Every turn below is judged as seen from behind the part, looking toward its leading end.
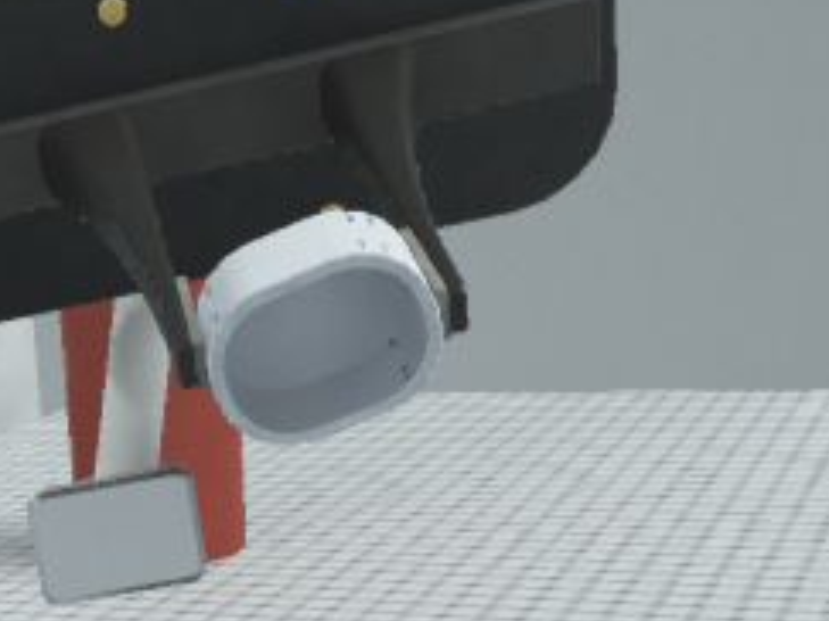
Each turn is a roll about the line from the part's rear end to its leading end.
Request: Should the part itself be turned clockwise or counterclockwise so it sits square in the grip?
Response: counterclockwise
